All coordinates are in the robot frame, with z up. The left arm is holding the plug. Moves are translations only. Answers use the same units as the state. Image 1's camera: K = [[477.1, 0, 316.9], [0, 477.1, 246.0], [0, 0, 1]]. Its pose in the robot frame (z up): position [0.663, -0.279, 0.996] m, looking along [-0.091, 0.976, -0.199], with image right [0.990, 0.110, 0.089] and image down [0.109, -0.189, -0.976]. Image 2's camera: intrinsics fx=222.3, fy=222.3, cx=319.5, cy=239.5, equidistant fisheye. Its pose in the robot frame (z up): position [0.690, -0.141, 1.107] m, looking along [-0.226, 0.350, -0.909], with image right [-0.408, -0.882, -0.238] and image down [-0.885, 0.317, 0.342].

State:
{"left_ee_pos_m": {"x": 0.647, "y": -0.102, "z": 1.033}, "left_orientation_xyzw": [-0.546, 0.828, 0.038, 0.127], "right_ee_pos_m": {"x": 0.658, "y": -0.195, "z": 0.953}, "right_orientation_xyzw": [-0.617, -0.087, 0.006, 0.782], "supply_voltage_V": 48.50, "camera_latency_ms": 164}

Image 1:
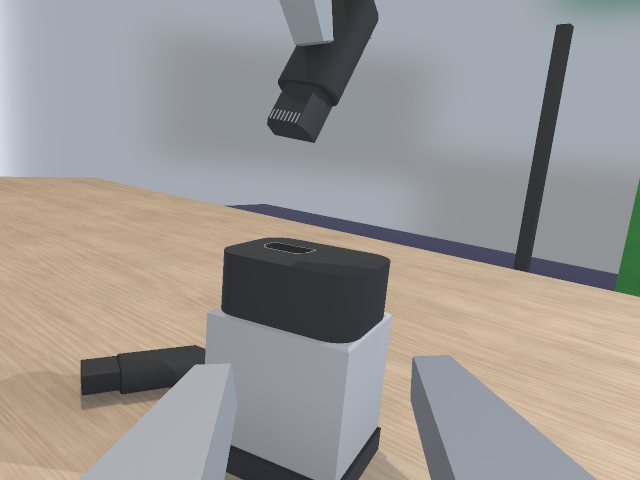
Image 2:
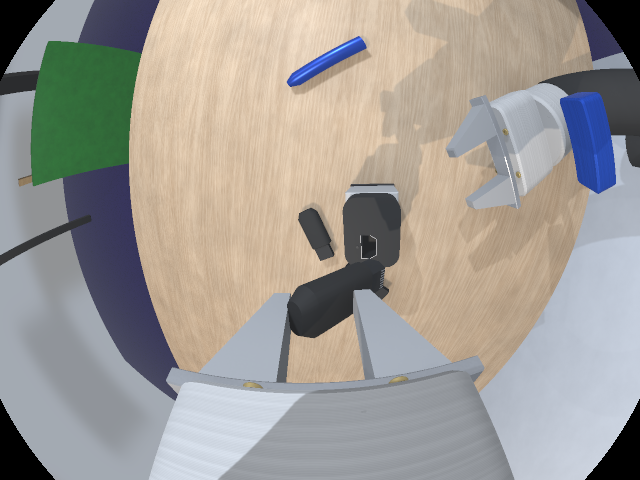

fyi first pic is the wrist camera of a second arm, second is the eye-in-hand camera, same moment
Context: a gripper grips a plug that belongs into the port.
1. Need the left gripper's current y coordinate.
-0.102 m
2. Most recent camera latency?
164 ms
